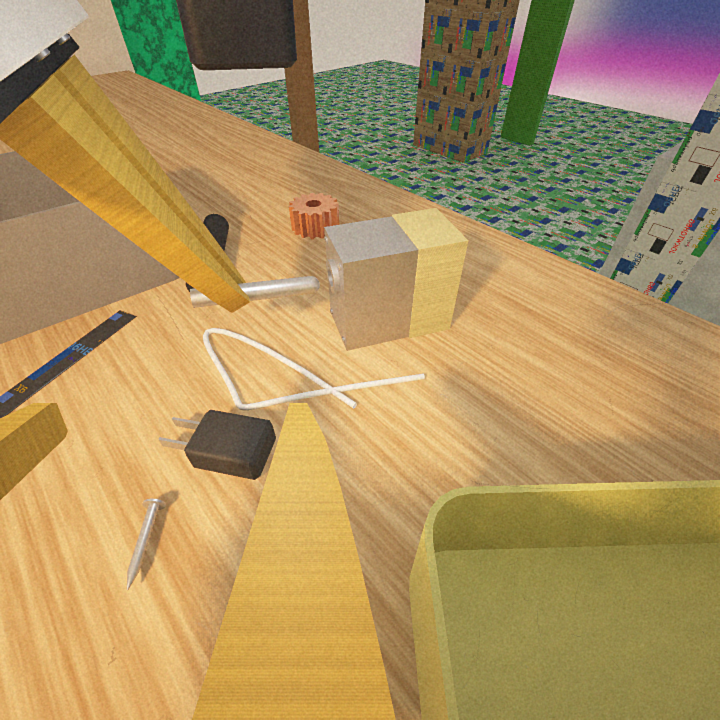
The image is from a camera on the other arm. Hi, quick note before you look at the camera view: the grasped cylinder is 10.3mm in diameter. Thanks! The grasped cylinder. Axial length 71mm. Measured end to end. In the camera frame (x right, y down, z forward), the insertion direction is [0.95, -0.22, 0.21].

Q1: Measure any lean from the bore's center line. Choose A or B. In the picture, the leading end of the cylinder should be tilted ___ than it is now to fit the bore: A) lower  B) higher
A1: B

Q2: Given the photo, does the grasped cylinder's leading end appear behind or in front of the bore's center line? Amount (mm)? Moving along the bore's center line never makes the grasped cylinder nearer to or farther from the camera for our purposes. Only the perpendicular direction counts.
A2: Hard to tell from this view: probably between 16.0 mm in front and 1.0 mm in front. I'd look again from closer, or from another side.

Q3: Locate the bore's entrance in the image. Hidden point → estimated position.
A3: (330, 276)

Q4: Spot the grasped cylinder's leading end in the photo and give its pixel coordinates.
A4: (319, 283)

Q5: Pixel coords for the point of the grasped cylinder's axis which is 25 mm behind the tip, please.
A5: (276, 288)

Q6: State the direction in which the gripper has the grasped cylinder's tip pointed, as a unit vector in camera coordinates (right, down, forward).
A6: [0.96, -0.16, 0.24]

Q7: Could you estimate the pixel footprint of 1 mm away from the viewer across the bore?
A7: 0.3

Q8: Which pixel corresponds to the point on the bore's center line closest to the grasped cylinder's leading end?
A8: (317, 279)

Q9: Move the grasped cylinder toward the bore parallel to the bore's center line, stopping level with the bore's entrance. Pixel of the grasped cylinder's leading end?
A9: (332, 281)
